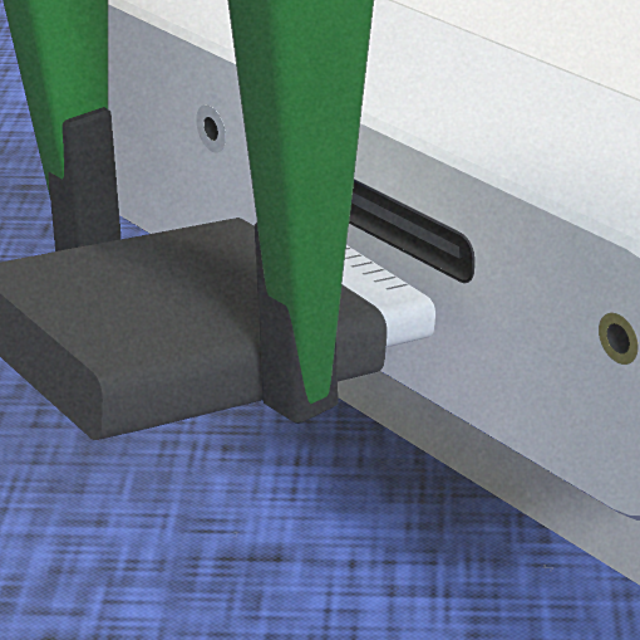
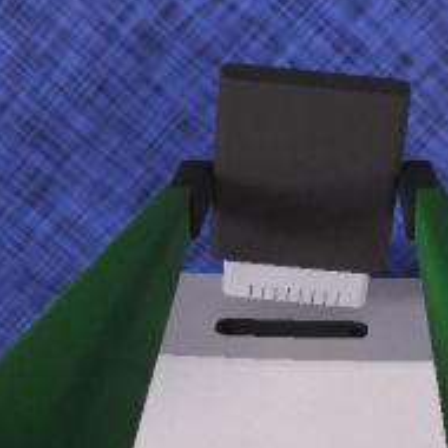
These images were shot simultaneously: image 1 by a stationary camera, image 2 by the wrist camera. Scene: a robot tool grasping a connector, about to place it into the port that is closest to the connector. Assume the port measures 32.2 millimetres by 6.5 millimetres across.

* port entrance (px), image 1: (393, 222)
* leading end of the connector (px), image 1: (367, 277)
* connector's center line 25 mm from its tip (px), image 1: (213, 311)
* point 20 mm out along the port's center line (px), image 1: (279, 265)
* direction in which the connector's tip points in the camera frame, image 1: [0.81, -0.14, 0.57]
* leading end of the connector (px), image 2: (294, 295)
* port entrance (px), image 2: (291, 328)
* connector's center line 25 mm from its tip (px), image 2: (303, 197)
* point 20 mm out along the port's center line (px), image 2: (291, 246)
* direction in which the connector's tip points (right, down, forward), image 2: [-0.10, 0.93, 0.35]
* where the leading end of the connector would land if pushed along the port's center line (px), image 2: (293, 312)
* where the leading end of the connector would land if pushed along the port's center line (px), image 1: (392, 268)
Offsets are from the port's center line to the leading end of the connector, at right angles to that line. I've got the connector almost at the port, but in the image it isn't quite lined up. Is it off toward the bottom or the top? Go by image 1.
bottom
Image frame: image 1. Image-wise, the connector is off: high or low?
Low
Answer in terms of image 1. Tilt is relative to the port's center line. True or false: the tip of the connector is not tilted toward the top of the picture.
True
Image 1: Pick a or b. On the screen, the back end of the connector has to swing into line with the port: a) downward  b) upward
a
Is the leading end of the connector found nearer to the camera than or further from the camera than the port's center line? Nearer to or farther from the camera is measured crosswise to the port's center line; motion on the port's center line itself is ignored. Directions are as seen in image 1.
further
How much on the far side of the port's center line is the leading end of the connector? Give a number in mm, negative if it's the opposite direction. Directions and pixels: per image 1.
4.1
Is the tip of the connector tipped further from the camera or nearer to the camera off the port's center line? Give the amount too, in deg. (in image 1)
nearer, 1°
